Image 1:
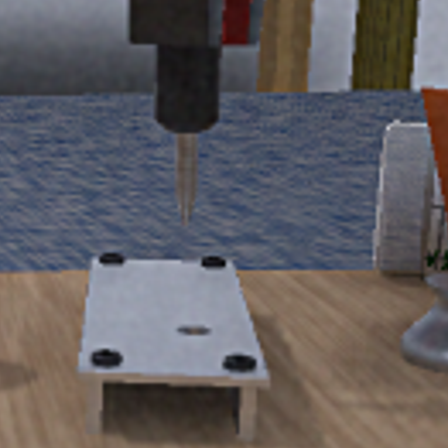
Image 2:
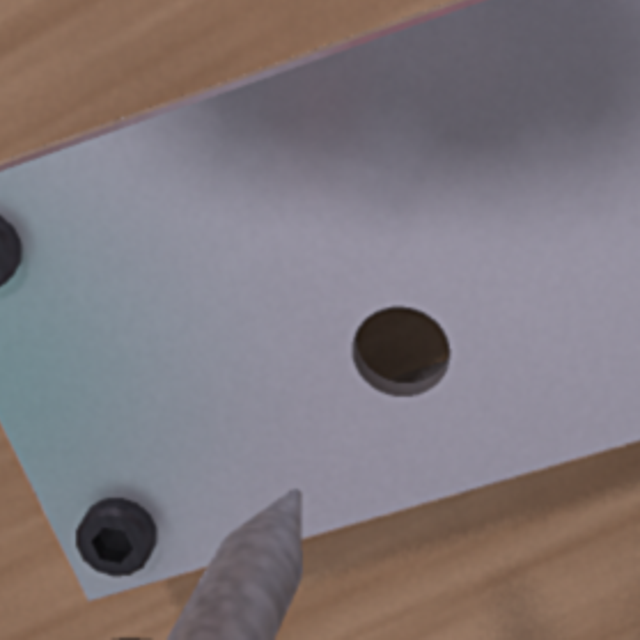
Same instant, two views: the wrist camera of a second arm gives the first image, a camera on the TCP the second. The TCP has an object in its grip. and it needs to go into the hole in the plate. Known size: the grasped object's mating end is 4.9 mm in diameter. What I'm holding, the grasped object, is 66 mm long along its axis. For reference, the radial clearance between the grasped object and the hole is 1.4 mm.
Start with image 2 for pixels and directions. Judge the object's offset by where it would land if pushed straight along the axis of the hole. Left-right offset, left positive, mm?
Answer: 4 mm
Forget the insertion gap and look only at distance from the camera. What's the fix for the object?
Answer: Move it away from the camera.
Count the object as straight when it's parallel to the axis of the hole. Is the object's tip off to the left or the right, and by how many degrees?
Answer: The right, 5°
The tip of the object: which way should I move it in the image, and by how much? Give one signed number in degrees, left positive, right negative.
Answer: 5°
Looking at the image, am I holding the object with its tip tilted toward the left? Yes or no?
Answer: No
